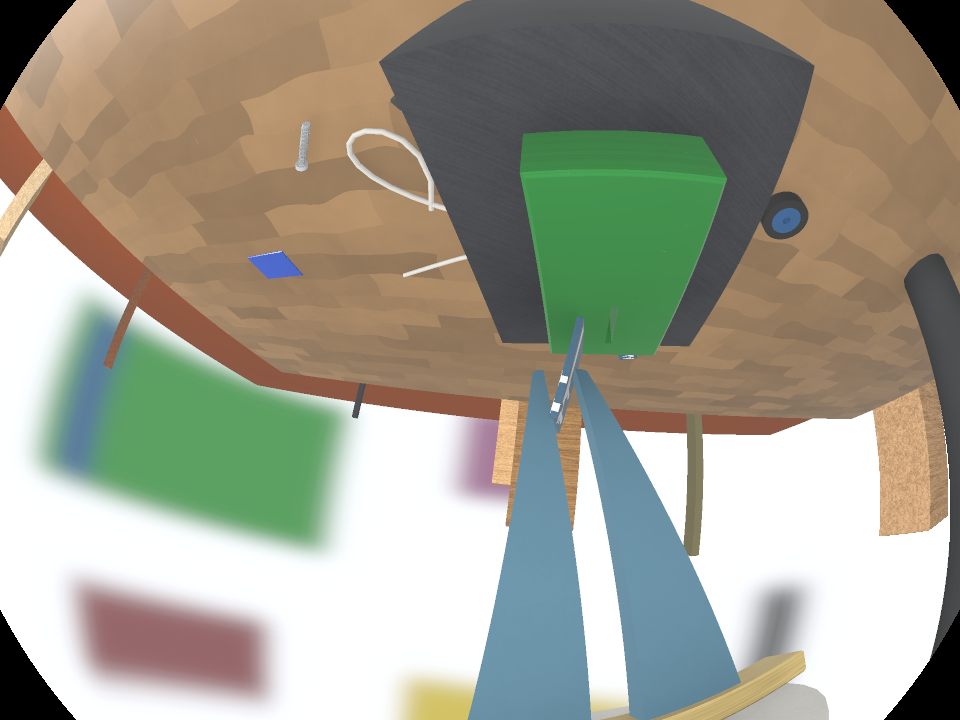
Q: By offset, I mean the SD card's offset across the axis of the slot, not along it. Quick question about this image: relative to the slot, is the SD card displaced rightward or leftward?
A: It's displaced leftward.
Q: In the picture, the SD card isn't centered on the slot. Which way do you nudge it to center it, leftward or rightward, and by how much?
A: Rightward, 11 mm
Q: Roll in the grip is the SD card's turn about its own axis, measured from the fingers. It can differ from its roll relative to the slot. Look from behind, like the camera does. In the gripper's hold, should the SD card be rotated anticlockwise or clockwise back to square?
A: It should be rotated clockwise by 15.1 degrees.
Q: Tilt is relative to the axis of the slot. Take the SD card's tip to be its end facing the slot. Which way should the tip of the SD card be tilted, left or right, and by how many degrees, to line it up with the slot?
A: Left, 13.4 degrees
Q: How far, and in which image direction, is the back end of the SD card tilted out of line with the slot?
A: 13.4° to the left
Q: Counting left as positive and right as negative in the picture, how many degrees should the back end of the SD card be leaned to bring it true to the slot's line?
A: -13.4°
